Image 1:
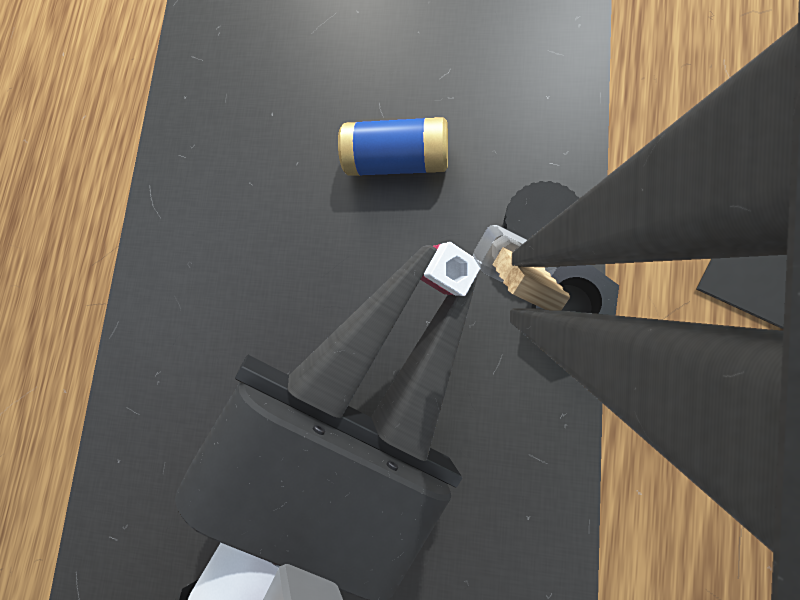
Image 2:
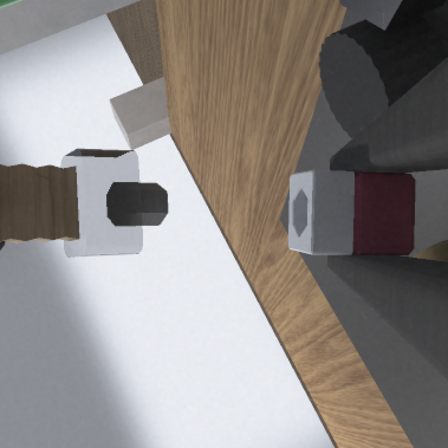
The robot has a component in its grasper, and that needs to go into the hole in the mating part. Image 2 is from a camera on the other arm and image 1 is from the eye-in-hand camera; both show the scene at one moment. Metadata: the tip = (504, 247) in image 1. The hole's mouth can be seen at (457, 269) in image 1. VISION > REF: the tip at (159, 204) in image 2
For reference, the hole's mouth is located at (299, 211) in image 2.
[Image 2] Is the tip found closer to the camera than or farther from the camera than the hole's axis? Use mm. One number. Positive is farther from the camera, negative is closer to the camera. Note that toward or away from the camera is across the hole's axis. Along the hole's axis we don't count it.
8

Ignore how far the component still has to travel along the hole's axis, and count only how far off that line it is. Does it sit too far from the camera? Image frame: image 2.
Yes.

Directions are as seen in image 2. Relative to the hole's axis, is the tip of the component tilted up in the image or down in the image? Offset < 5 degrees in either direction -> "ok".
ok

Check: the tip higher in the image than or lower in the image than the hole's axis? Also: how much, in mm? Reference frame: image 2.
1 mm higher

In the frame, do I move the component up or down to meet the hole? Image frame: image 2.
down

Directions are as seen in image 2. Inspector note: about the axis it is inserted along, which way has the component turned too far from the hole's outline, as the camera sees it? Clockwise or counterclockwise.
counterclockwise

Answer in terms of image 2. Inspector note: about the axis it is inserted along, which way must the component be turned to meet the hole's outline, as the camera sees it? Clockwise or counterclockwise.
clockwise

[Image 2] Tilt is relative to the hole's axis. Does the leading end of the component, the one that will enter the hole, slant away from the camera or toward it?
away

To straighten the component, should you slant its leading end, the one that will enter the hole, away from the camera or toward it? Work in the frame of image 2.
toward
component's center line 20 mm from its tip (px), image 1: (518, 265)
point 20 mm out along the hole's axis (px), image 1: (477, 267)
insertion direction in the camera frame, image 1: [-0.26, -0.04, 0.97]
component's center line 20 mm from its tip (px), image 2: (74, 204)
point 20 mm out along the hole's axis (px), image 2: (211, 209)
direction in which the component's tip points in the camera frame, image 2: [0.83, -0.01, 0.56]
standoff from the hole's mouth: 31 mm
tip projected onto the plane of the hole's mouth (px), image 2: (288, 207)
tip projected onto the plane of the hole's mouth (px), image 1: (468, 253)
